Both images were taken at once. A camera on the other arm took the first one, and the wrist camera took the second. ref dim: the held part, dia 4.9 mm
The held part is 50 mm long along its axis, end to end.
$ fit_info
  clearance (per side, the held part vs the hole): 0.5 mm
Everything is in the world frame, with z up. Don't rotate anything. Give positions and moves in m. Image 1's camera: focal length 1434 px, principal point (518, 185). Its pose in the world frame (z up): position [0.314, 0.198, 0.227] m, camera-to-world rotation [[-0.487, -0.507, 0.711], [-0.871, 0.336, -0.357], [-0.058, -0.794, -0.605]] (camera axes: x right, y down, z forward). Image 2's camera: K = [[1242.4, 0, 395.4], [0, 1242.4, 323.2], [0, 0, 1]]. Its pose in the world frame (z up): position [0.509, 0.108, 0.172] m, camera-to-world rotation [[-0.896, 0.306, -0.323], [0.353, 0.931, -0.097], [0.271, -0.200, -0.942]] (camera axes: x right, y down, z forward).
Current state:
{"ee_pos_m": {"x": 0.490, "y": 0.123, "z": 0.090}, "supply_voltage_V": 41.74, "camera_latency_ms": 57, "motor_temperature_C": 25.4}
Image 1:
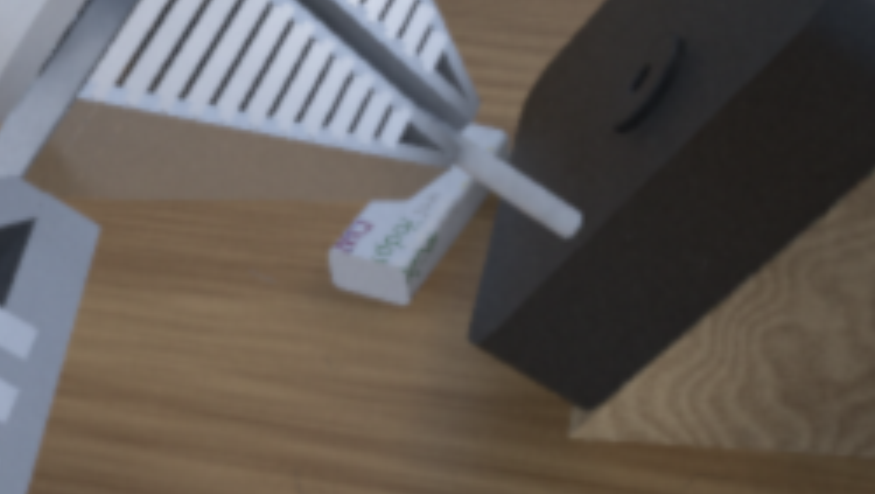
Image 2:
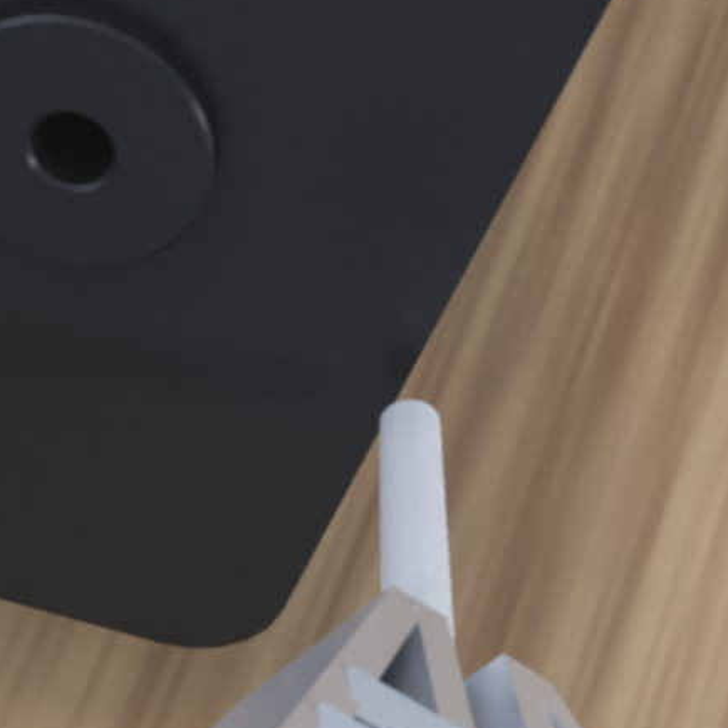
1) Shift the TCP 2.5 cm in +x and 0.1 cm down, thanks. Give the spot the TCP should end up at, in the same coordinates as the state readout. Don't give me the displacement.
{"x": 0.515, "y": 0.123, "z": 0.089}
